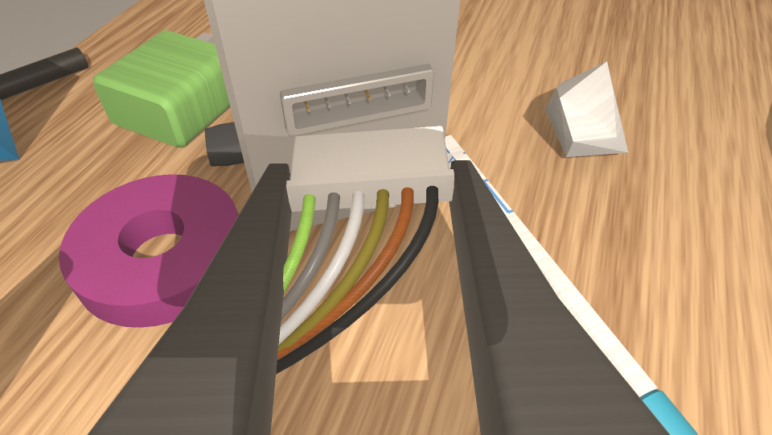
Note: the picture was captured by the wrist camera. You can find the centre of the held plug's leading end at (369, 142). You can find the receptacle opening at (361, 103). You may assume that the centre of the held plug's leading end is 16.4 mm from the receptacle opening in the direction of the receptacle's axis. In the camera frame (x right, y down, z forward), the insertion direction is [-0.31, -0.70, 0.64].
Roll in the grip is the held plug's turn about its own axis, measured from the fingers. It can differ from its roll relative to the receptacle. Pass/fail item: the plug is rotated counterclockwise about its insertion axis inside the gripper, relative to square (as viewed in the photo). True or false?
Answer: True

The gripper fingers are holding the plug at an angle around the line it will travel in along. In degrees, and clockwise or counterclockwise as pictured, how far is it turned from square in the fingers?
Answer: 4 degrees, counterclockwise

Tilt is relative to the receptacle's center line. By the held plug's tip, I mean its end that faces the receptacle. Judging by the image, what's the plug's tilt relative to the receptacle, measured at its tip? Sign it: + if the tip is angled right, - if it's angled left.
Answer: 16°

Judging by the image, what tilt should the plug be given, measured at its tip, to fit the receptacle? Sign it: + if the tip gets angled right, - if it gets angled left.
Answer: -16°

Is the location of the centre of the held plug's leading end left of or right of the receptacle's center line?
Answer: left

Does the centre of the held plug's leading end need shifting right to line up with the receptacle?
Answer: yes

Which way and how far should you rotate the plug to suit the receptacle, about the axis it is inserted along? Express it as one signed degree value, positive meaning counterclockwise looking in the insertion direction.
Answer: -4°

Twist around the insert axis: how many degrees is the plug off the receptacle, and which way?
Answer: 4°, counterclockwise
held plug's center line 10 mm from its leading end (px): (370, 168)
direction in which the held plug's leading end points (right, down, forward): [-0.03, -0.75, 0.66]
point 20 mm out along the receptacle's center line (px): (383, 147)
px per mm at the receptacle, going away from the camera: 2.8
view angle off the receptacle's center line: 39 degrees
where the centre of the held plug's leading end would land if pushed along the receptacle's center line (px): (352, 107)
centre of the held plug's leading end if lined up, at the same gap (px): (379, 138)
